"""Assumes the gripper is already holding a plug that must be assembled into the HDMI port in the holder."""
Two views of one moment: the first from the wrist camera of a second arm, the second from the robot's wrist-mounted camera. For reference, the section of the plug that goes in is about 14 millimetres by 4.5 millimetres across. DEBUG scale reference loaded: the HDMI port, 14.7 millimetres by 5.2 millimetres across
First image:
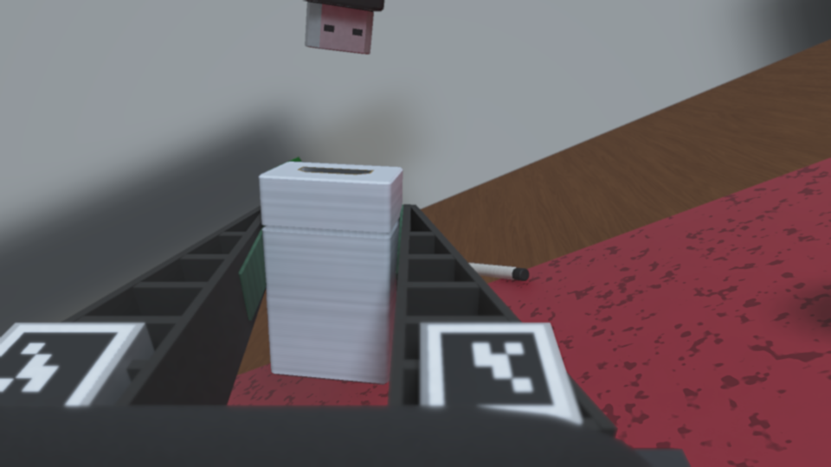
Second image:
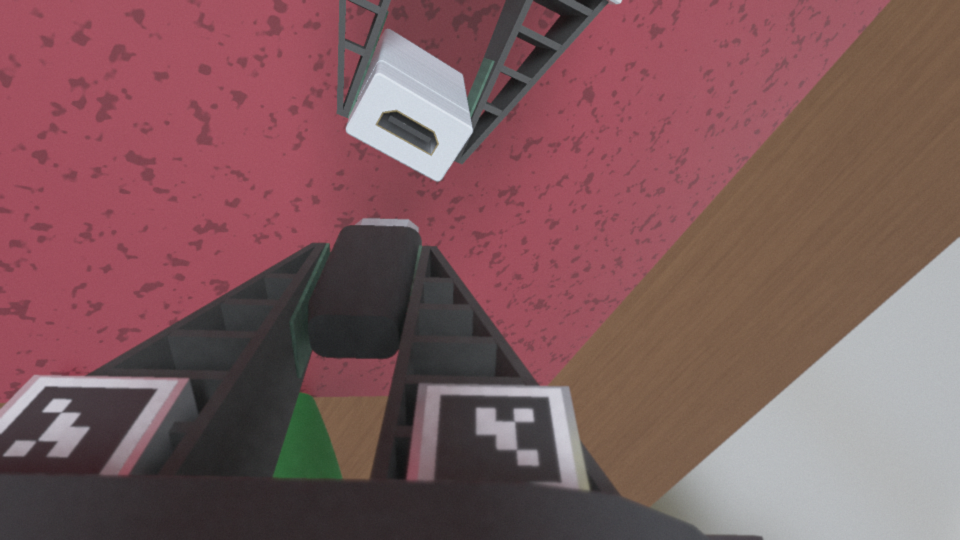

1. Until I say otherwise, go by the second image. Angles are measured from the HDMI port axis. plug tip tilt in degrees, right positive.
5
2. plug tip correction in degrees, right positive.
-5
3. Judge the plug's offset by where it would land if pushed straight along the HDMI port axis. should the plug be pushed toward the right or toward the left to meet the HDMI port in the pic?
toward the right
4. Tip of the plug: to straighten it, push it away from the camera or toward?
Toward
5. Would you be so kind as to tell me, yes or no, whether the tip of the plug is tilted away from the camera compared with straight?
Yes
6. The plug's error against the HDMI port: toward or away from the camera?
Away
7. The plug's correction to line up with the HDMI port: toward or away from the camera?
Toward
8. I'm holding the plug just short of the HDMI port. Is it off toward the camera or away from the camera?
It's off away from the camera.
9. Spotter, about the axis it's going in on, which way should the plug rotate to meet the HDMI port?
Clockwise
